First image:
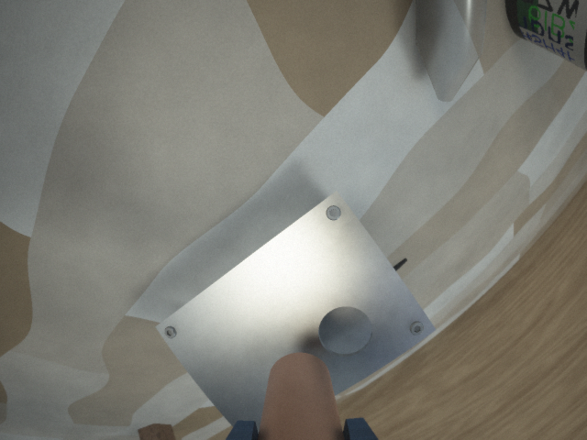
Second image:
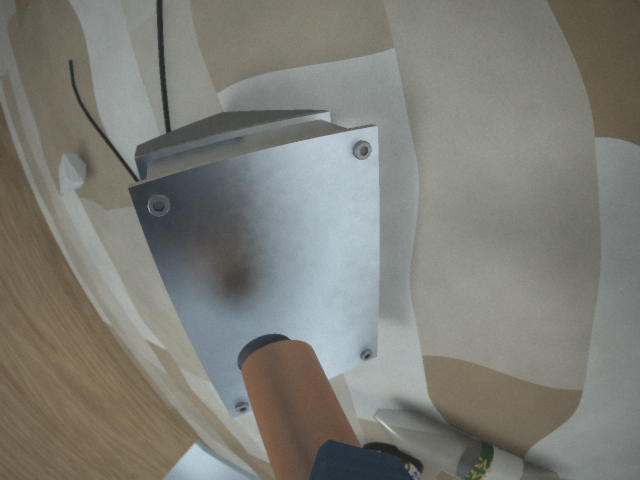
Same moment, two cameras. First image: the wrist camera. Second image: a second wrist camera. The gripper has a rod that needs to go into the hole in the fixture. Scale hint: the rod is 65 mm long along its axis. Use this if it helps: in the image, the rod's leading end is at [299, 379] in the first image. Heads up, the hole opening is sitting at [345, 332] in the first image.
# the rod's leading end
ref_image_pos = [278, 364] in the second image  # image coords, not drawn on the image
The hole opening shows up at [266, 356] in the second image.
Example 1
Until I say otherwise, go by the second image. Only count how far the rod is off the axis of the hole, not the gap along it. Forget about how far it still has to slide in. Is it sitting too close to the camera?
Yes
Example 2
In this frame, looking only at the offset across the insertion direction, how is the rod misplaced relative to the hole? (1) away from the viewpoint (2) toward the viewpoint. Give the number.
2
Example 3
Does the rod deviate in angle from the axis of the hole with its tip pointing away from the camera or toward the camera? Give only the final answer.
Toward
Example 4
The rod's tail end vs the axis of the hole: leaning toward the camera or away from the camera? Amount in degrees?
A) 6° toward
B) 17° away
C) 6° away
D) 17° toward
C
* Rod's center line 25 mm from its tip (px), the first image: [300, 425]
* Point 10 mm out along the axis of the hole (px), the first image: [345, 342]
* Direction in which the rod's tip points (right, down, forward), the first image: [0.01, 0.02, 1.00]
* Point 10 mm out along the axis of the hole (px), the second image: [277, 378]
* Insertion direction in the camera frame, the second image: [-0.43, -0.44, 0.78]
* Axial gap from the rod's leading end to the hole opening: 18.7 mm
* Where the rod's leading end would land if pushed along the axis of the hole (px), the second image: [255, 318]
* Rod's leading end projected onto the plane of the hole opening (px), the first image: [306, 356]
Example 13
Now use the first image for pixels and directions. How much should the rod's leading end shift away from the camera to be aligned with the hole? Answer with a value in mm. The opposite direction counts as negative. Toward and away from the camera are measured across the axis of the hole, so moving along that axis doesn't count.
-11.3
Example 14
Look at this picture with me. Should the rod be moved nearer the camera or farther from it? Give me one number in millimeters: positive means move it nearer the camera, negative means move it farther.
+11.3 mm
